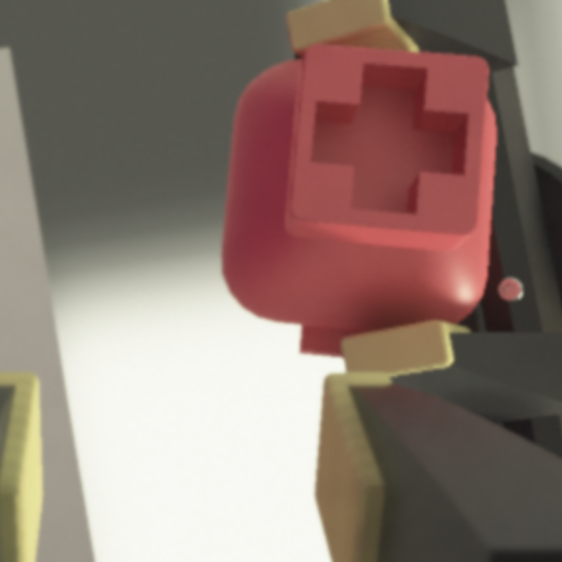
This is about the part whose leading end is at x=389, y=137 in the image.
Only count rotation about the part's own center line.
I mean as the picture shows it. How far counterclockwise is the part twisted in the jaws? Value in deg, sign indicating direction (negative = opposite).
-14
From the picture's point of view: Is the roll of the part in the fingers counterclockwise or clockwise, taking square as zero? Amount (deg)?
14° clockwise
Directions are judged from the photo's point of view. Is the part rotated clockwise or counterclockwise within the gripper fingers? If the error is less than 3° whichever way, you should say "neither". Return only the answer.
Clockwise
